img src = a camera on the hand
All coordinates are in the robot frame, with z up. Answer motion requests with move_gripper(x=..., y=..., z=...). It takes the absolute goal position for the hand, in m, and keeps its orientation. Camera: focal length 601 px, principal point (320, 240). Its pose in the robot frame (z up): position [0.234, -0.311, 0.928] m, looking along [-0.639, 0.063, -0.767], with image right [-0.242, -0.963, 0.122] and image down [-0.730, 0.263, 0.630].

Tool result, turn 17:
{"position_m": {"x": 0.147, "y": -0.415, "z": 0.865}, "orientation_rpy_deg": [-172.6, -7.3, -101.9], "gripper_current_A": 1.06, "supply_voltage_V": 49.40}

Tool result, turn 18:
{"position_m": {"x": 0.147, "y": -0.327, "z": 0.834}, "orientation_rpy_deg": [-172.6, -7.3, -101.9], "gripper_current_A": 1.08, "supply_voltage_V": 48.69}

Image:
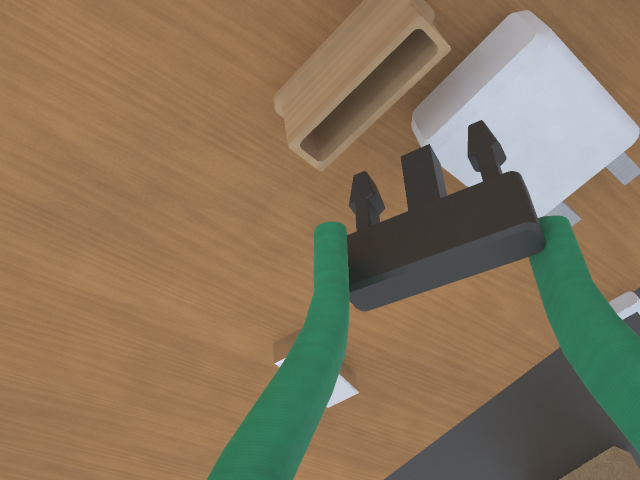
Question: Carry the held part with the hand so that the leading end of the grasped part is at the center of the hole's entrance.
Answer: move_gripper(x=0.163, y=-0.318, z=0.828)
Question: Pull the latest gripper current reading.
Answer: 1.08 A
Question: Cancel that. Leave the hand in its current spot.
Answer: move_gripper(x=0.147, y=-0.327, z=0.834)
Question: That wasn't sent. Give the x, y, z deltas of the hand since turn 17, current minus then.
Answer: {"x": 0.000, "y": 0.088, "z": -0.031}
